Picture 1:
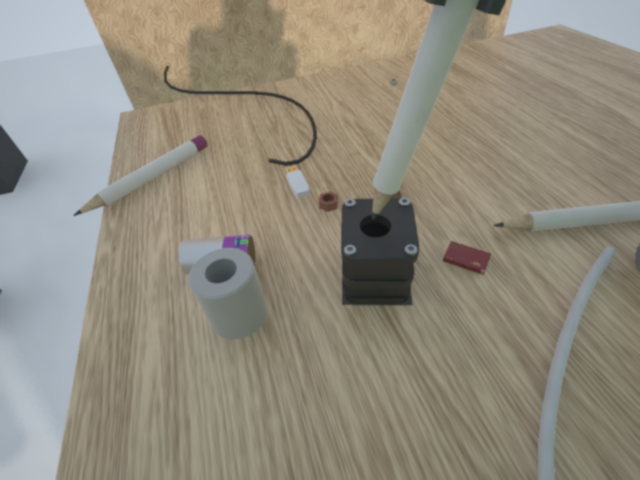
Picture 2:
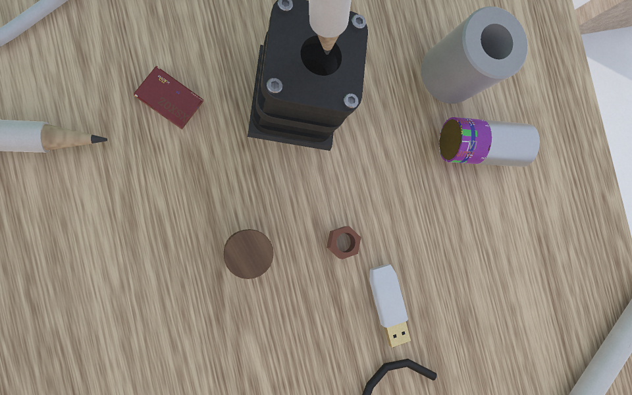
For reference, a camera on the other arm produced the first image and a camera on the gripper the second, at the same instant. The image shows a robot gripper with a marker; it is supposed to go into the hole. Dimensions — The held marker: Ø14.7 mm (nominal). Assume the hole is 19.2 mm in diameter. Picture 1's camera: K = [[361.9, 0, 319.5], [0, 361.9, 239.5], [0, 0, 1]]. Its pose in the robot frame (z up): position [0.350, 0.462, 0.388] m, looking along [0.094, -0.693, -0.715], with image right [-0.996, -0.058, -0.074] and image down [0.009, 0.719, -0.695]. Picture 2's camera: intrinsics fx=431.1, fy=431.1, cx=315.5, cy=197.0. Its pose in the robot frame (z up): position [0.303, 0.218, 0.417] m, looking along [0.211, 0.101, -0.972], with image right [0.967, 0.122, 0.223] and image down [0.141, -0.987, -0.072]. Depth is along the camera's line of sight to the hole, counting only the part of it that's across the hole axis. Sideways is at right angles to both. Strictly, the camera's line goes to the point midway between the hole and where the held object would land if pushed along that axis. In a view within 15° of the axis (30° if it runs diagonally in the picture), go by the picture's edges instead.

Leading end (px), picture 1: (373, 218)
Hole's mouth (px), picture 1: (375, 225)
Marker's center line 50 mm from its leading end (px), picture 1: (399, 149)
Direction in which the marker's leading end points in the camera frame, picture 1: [-0.15, 0.65, 0.75]
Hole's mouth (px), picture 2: (321, 55)
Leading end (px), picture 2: (327, 53)
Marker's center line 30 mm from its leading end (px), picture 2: (329, 14)
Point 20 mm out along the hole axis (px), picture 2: (333, 32)
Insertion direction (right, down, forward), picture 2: [-0.23, 0.14, 0.96]
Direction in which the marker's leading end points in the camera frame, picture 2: [0.00, 0.14, 0.99]
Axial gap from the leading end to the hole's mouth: 5 mm
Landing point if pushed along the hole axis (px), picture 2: (324, 58)
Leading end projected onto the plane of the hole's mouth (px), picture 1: (372, 224)

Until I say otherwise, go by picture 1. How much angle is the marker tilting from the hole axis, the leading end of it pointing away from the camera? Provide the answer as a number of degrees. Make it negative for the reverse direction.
-3

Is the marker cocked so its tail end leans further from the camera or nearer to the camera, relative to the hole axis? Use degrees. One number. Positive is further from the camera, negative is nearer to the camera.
3

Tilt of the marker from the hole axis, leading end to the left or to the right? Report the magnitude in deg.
Left, 13 deg

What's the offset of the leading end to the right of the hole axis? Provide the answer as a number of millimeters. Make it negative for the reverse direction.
-2

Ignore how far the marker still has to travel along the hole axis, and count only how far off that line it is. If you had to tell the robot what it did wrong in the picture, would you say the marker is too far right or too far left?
I'd say it's too far left.

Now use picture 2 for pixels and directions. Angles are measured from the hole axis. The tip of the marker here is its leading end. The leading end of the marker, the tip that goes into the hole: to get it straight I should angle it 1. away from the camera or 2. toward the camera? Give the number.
2

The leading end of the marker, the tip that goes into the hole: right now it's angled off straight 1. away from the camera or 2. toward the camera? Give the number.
1

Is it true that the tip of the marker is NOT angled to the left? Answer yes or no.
yes

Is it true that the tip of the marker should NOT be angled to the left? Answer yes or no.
no
